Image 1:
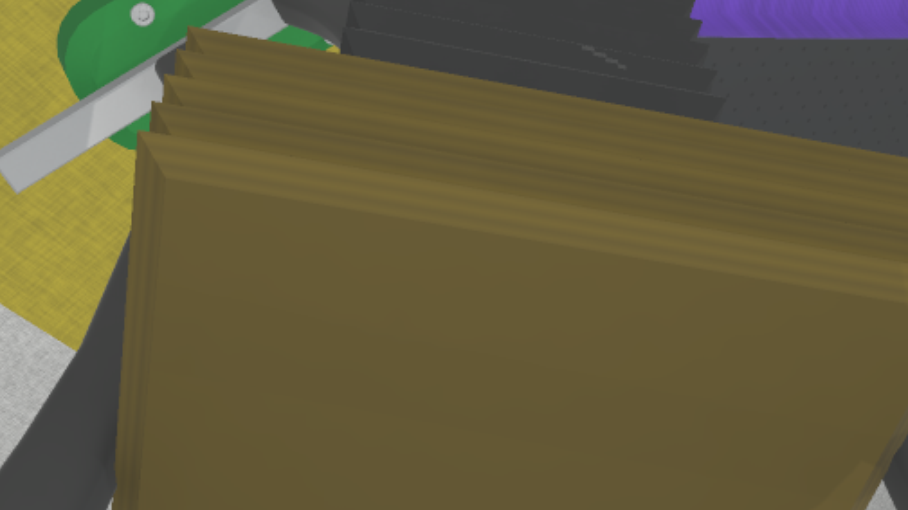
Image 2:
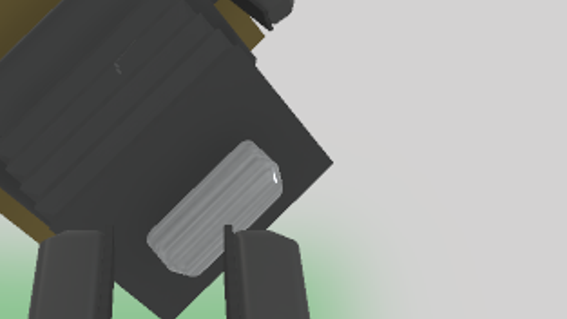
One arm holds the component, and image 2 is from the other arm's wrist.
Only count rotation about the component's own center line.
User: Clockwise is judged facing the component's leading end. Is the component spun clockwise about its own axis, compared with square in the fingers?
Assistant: no

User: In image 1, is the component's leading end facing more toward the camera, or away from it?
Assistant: away

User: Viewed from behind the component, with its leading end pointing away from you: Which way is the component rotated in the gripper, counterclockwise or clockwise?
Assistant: clockwise

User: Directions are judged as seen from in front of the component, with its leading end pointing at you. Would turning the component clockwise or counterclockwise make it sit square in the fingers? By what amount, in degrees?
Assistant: 12° clockwise
